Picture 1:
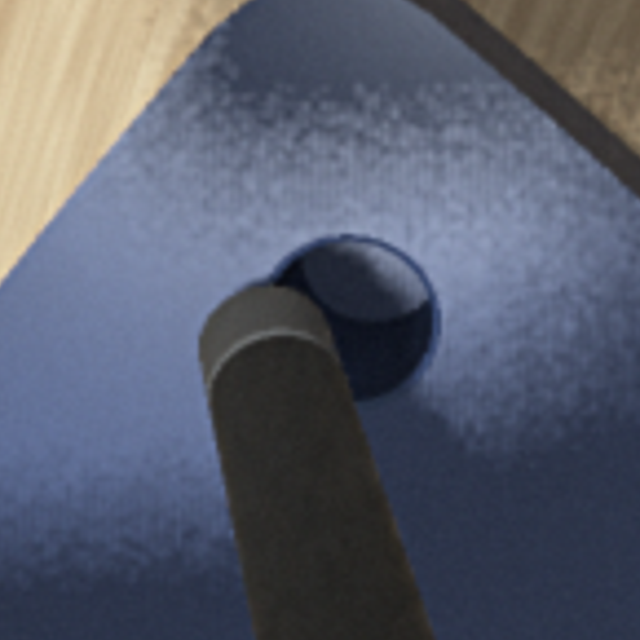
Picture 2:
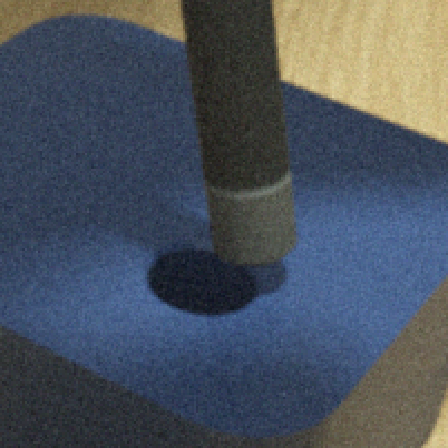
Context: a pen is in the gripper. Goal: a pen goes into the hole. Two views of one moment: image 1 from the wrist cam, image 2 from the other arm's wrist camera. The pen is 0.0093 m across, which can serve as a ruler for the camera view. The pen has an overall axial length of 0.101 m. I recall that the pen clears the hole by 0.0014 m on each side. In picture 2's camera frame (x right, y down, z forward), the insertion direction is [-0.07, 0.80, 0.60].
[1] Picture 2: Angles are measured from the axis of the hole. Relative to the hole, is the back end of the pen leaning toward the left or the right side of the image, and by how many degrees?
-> Toward the left side, 15 degrees
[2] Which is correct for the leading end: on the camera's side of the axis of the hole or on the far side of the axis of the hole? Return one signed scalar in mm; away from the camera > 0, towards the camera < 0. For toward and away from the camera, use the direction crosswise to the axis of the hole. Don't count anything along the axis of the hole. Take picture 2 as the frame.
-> 2.2
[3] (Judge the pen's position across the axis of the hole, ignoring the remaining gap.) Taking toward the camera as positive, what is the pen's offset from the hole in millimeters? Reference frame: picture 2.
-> -2.2 mm
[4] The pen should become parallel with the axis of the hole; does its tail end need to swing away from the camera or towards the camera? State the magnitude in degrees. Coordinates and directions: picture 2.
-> towards, 6 degrees
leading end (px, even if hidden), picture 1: (262, 340)
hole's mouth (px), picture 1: (347, 324)
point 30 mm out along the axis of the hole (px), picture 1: (307, 436)
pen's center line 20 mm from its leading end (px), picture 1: (296, 463)
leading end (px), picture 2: (255, 251)
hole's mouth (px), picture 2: (202, 277)
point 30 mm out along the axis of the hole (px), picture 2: (240, 39)
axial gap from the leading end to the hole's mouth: 3.2 mm
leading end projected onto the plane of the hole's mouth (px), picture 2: (251, 274)
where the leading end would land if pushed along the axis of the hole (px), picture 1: (268, 330)
